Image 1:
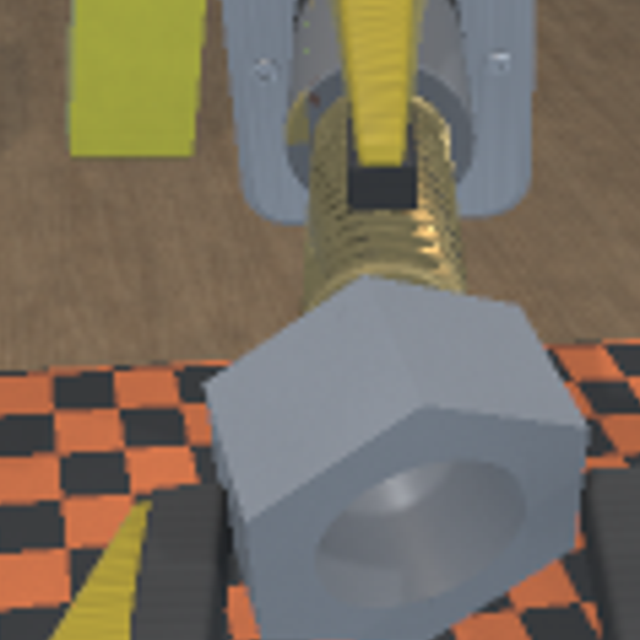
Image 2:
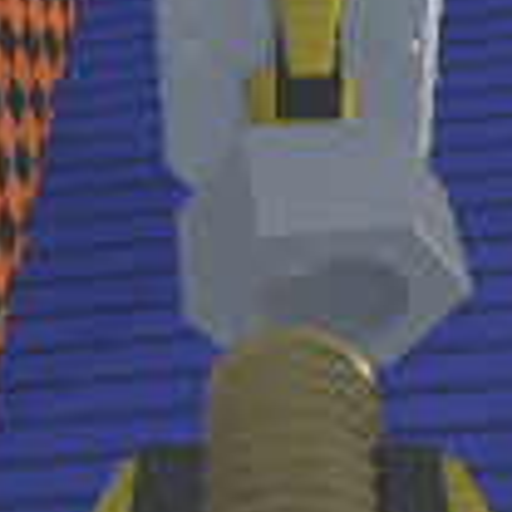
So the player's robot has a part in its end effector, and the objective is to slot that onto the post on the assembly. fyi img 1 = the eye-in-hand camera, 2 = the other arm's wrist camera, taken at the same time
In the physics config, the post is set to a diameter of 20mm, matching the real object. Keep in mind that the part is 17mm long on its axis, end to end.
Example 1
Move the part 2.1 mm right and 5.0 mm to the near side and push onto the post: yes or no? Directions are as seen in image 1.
No. That move goes the wrong way. Swing the part's tail end 17° left and 7° to the near side, pivoting on its leading end. Move the part 2.1 mm right and 5.0 mm to the far side. Then push it straight on.
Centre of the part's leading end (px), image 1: [367, 403]
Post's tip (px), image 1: [385, 334]
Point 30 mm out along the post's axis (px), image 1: [391, 532]
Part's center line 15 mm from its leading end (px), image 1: [415, 519]
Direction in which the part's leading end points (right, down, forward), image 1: [-0.32, -0.60, 0.74]
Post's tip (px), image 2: [290, 389]
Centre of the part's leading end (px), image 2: [330, 306]
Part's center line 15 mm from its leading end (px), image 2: [314, 213]
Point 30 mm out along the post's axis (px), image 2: [290, 234]
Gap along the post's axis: 17.2 mm
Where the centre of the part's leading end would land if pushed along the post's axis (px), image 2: [334, 402]
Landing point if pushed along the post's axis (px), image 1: [366, 300]
